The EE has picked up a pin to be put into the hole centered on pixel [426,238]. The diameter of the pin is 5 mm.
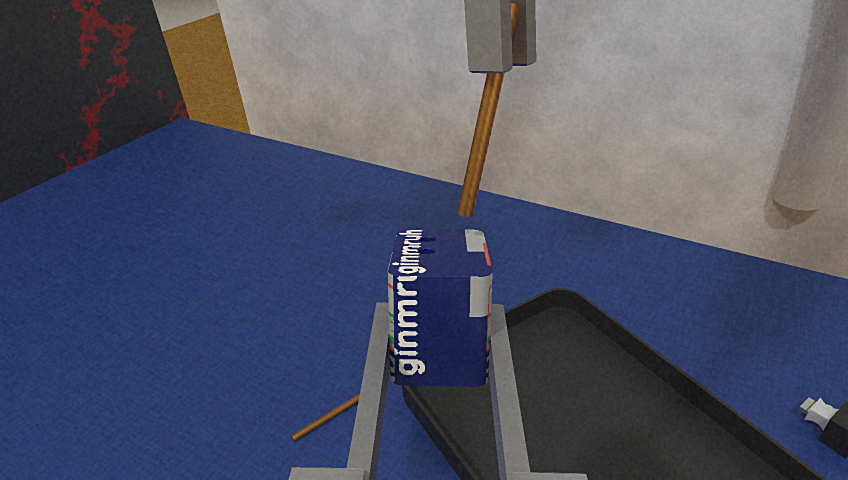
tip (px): (464, 214)
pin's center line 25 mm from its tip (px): (482, 136)
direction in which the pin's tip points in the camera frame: [-0.18, 0.92, 0.35]
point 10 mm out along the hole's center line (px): (426, 208)
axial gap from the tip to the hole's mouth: 0.82 cm
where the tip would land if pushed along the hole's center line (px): (464, 239)
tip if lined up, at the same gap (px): (426, 213)
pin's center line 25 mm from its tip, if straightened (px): (466, 134)

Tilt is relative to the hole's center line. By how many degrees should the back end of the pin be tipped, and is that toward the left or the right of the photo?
10°, toward the left.

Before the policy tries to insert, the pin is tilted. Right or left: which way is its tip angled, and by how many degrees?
Left, 10 degrees

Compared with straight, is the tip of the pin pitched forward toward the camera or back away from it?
The tip is pitched back away from the camera.

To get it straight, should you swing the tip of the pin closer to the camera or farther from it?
closer
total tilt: 11°
